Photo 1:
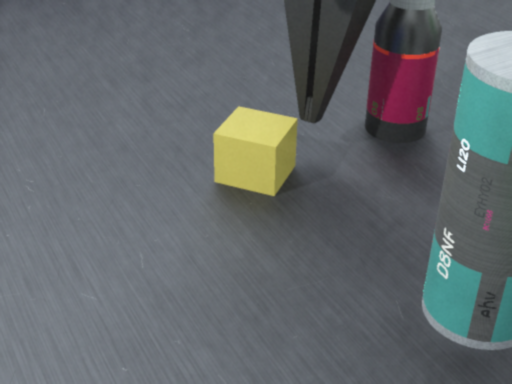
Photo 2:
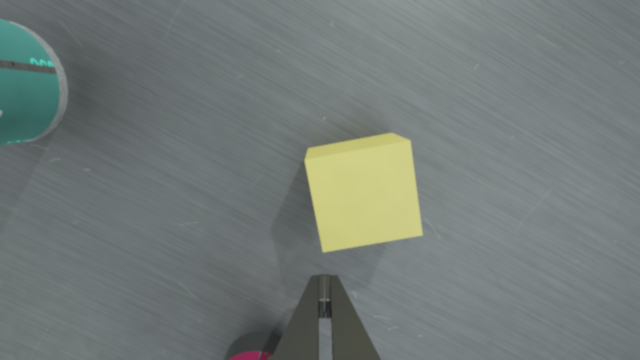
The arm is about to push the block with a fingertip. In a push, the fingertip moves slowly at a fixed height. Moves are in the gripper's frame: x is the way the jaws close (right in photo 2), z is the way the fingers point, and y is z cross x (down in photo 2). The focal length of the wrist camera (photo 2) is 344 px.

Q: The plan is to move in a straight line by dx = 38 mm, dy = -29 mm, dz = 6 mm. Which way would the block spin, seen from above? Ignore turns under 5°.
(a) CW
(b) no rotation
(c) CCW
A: c
